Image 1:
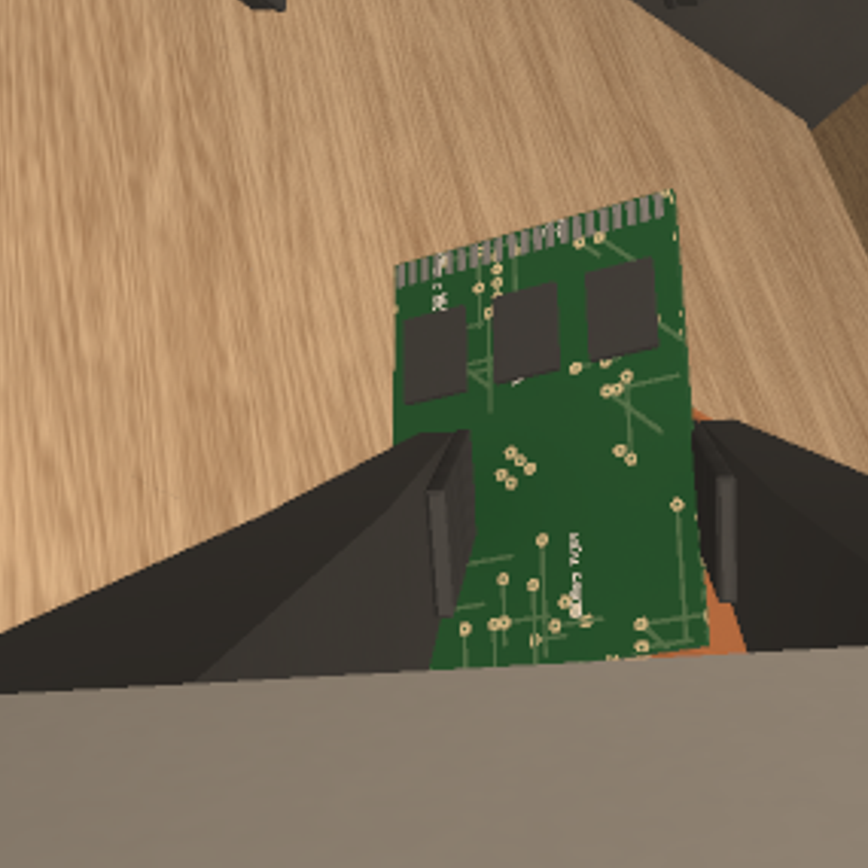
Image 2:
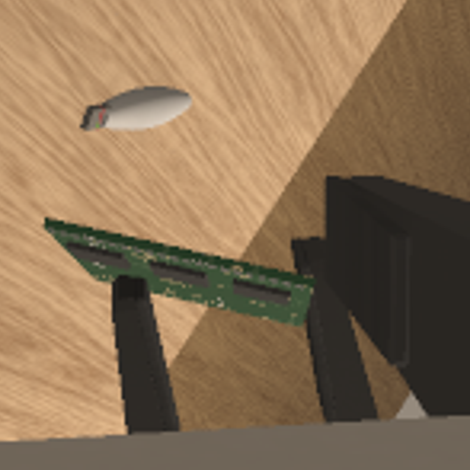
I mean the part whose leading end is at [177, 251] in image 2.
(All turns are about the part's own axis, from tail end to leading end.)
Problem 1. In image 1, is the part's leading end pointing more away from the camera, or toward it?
Away

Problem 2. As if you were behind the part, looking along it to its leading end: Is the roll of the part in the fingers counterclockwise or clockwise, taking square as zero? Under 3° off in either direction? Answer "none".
Counterclockwise
